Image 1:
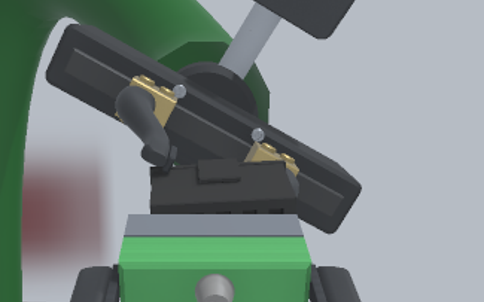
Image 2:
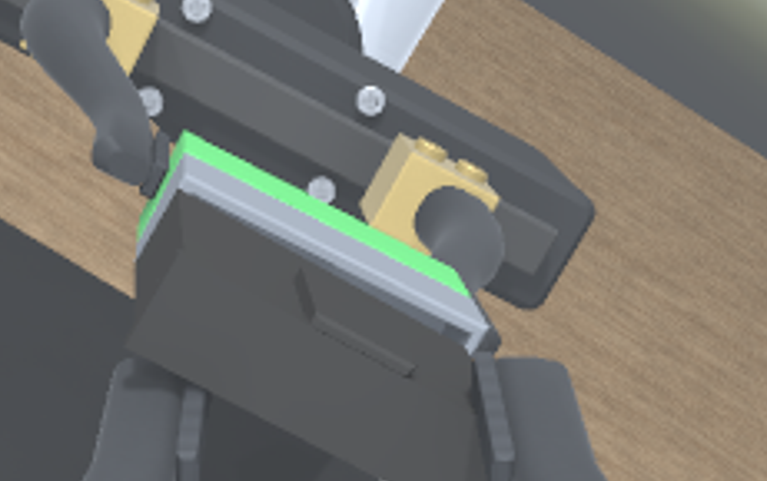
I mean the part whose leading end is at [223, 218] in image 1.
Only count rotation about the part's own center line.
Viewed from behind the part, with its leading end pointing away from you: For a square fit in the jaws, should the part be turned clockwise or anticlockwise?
Anticlockwise
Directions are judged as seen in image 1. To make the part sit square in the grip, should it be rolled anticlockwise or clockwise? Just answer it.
Clockwise
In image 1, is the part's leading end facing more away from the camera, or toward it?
Toward
